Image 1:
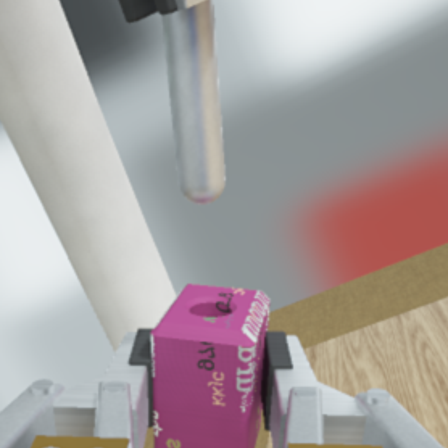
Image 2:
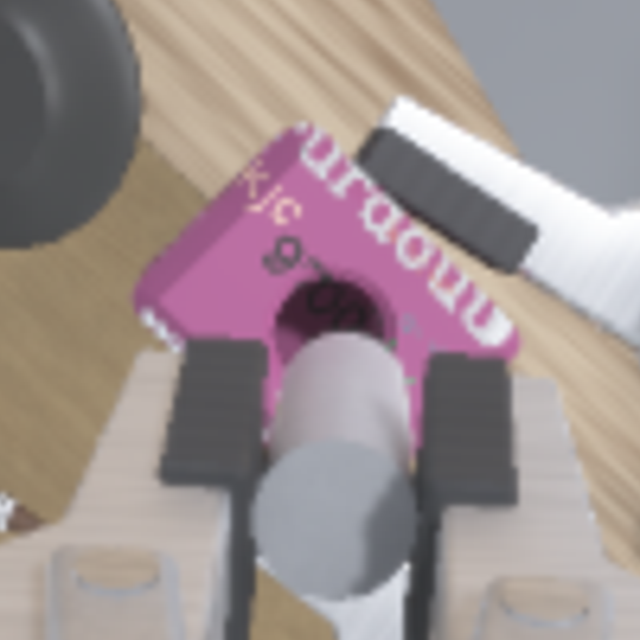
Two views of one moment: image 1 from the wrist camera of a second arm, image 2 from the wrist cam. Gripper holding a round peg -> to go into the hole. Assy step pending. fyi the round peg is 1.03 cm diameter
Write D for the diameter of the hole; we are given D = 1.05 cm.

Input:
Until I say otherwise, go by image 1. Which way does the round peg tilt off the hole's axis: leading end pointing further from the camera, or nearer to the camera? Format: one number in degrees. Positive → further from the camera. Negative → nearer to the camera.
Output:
-1
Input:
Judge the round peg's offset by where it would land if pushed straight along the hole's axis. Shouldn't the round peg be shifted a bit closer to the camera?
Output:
No
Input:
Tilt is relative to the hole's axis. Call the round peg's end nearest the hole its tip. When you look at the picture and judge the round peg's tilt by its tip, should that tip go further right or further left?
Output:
The tip should go further left.
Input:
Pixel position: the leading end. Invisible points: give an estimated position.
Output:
(203, 203)
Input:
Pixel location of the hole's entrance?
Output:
(210, 306)
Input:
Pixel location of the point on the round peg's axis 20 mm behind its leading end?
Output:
(195, 105)
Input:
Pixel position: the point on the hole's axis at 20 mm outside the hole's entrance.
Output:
(212, 225)
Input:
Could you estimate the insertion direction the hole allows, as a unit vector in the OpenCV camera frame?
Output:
[-0.02, 0.87, 0.49]
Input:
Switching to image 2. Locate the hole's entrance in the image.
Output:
(329, 334)
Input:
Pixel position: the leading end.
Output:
(344, 385)
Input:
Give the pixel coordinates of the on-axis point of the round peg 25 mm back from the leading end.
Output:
(340, 442)
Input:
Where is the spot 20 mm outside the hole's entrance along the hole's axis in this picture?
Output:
(343, 351)
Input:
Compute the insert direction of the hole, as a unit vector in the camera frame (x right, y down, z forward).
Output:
[-0.02, -0.15, 0.99]
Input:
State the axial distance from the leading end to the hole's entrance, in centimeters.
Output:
2.51
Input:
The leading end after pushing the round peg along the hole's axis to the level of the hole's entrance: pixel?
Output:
(327, 360)
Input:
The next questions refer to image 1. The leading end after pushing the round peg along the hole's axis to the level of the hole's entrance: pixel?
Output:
(201, 308)
